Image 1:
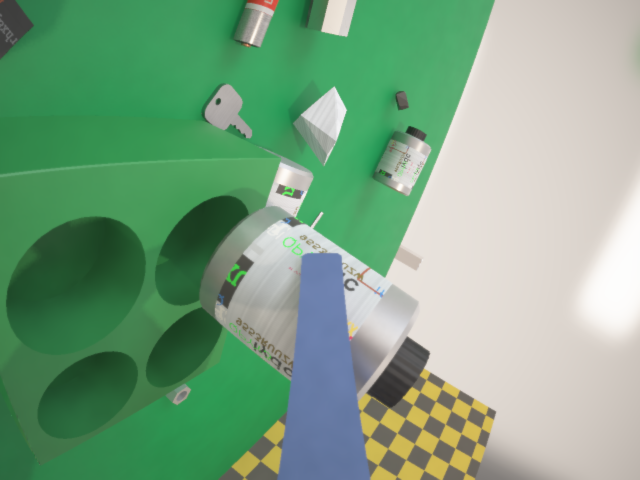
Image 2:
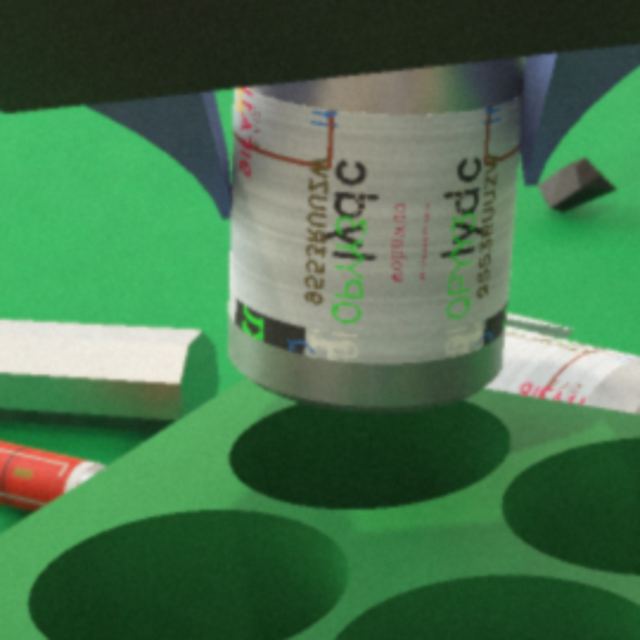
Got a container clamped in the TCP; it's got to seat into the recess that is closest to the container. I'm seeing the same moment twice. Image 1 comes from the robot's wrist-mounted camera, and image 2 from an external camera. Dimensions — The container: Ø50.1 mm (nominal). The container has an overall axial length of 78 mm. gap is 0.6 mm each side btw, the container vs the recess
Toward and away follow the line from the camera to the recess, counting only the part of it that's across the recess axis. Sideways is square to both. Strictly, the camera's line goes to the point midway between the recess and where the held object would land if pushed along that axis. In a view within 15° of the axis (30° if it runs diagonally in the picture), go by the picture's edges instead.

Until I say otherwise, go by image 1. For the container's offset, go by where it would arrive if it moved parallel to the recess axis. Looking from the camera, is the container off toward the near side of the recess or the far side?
Far side

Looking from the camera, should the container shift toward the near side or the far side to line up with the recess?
Near side

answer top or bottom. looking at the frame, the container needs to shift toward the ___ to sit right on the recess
bottom

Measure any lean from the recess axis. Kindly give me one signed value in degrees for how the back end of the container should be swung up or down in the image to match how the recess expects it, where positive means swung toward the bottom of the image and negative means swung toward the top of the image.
-2.1°

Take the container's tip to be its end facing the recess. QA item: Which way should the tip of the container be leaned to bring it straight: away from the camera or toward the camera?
The tip should be leaned 6.3° away from the camera.

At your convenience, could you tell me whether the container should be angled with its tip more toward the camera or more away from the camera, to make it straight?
Away
